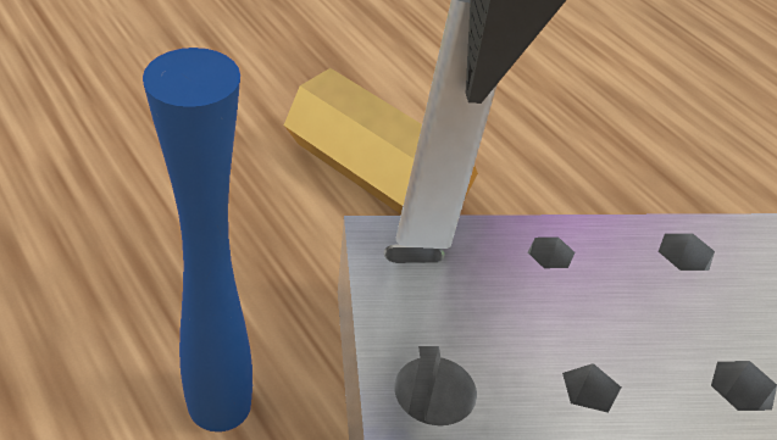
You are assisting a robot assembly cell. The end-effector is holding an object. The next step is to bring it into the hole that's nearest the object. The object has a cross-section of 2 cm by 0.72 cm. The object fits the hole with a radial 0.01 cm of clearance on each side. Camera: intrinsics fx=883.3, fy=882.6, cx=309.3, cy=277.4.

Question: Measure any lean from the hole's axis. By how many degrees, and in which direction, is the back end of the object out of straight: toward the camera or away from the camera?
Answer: 9°, away from the camera

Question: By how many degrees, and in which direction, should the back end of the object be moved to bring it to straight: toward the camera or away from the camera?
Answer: 9°, toward the camera

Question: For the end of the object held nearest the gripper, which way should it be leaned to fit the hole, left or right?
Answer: left

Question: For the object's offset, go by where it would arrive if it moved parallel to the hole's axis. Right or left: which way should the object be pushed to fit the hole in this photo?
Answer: It should be pushed to the left.

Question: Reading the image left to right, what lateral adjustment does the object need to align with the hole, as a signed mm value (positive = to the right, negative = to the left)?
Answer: -2.5 mm

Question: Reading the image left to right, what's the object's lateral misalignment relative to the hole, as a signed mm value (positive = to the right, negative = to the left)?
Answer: +2.5 mm

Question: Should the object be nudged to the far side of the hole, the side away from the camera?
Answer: No
